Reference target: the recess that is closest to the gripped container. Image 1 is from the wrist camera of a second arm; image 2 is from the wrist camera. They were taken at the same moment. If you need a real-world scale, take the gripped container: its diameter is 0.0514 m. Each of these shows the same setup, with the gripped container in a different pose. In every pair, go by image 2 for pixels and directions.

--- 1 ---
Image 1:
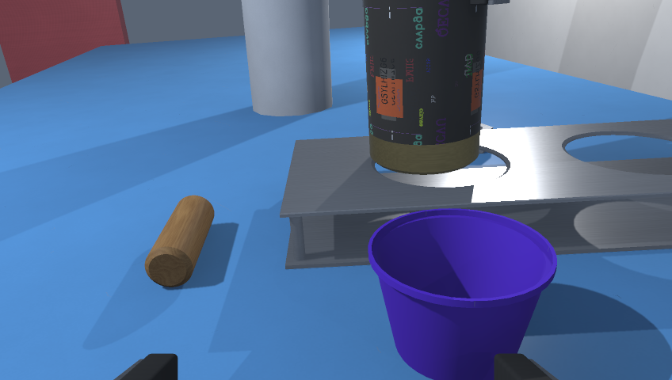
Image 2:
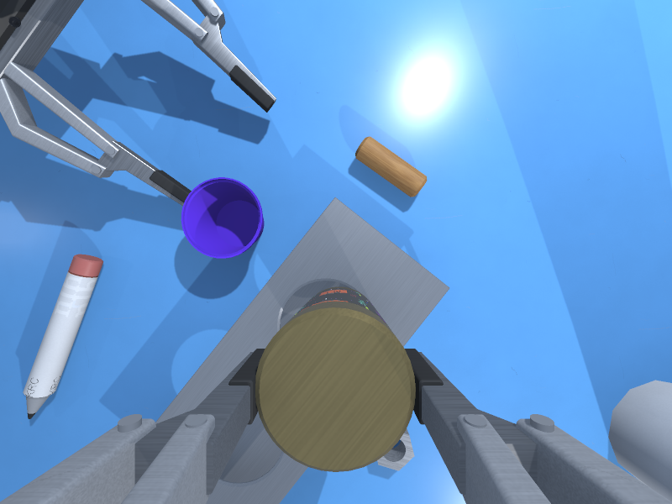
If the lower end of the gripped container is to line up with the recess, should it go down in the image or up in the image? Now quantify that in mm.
1 mm down
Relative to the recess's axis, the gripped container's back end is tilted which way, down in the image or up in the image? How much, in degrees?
2.0° up
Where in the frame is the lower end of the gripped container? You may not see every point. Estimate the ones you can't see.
x=339, y=326
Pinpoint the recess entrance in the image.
x=325, y=326
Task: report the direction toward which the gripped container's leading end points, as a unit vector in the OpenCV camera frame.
[0.03, 0.05, 1.00]
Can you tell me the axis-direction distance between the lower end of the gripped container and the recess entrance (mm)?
1

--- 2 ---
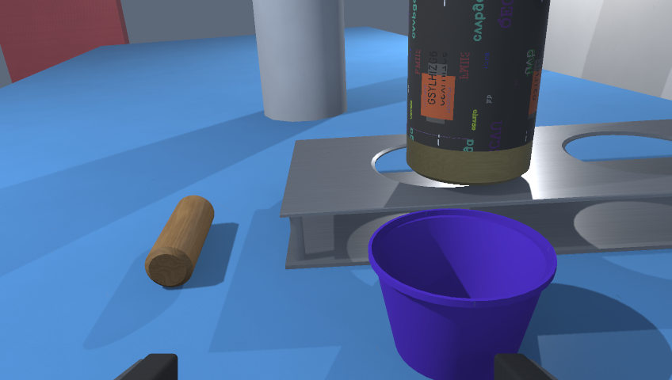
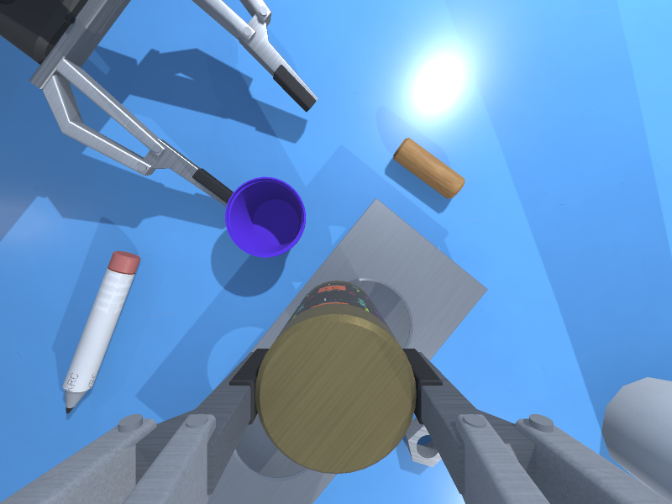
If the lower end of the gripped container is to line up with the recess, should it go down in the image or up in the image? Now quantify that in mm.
5 mm down
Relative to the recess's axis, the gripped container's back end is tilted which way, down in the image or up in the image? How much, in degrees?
0.8° down
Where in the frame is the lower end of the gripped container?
x=336, y=319
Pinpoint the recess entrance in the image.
x=365, y=326
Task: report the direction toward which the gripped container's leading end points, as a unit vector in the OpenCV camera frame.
[0.01, -0.01, 1.00]
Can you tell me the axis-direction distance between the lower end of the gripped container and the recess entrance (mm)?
4

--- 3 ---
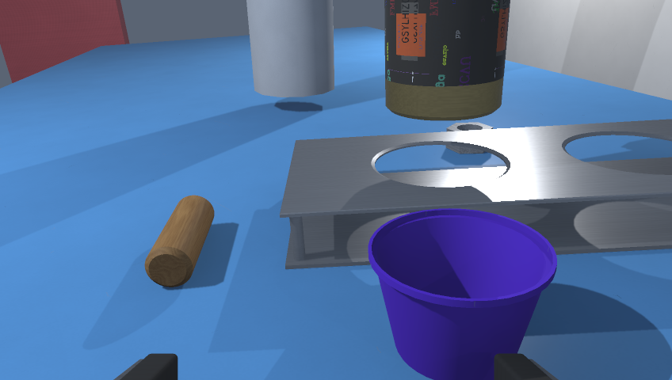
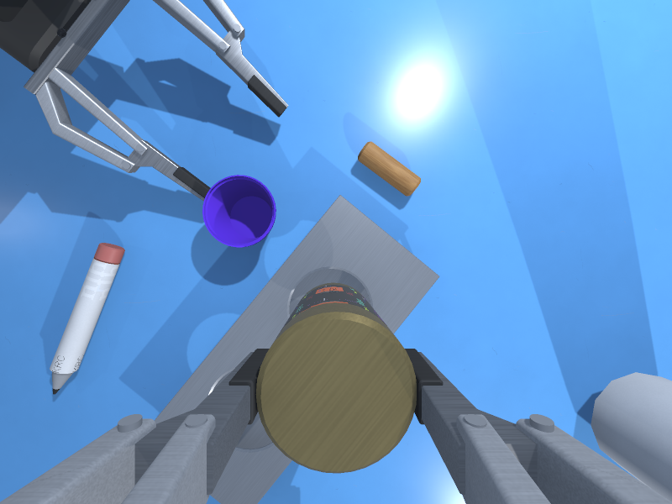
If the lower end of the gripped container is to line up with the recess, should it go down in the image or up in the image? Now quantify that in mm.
3 mm up
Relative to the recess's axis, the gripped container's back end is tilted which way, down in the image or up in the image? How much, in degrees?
0.3° down
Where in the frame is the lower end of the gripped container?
x=333, y=321
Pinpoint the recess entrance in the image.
x=330, y=309
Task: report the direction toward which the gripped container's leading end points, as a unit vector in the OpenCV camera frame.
[-0.02, 0.01, 1.00]
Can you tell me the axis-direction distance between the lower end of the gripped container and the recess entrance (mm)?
25

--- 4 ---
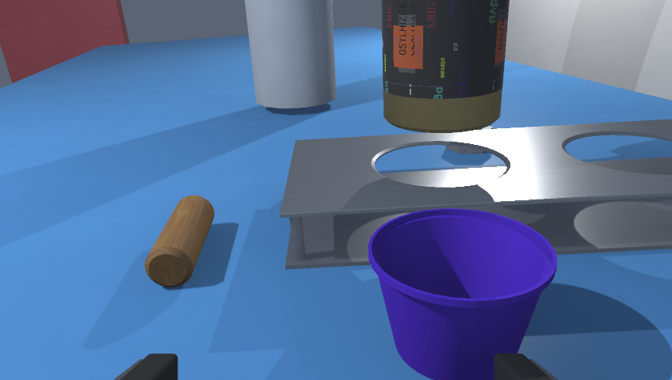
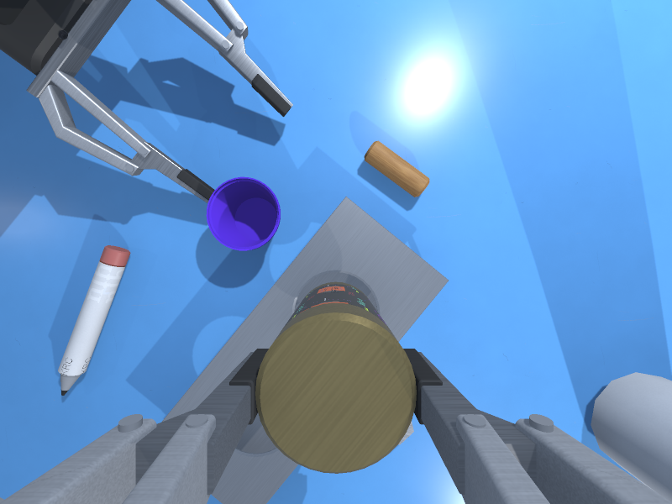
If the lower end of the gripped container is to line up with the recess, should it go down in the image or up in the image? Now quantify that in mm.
0 mm
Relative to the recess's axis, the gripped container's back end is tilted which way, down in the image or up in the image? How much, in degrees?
0.0°
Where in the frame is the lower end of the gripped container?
x=336, y=321
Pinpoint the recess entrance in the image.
x=336, y=314
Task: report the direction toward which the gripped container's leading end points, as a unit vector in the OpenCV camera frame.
[0.00, 0.00, 1.00]
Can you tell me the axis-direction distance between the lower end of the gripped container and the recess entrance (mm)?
21

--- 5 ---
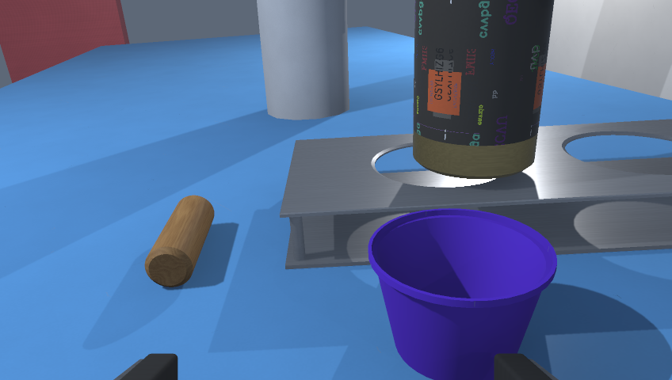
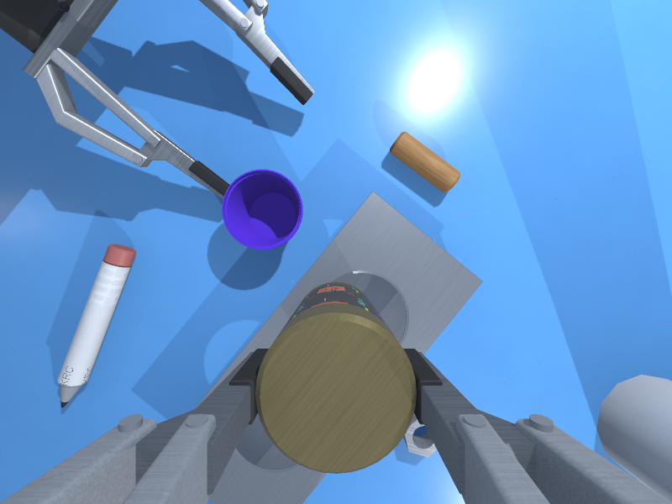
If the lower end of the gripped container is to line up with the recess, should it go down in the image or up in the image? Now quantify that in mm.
1 mm up
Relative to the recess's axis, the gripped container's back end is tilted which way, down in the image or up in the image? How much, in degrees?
0.2° up
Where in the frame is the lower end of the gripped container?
x=336, y=321
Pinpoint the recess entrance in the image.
x=361, y=318
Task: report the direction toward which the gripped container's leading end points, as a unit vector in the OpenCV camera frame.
[0.00, 0.00, 1.00]
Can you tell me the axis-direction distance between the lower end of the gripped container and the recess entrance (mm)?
5

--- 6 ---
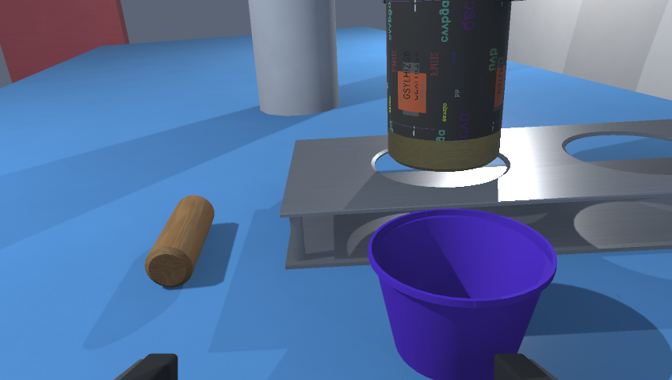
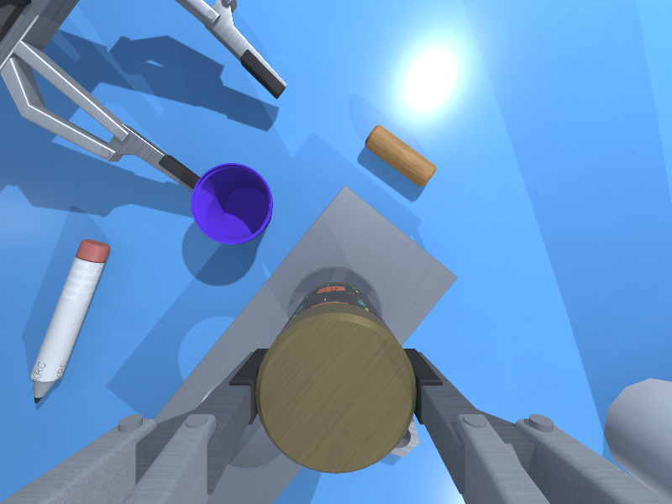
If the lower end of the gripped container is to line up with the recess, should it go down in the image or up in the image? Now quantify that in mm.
4 mm up
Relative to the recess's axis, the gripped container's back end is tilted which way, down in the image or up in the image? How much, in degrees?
0.0°
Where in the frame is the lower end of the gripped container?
x=335, y=321
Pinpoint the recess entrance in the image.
x=333, y=314
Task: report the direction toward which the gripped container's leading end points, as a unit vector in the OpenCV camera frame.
[0.00, 0.00, 1.00]
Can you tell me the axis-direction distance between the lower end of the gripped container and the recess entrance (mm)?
2
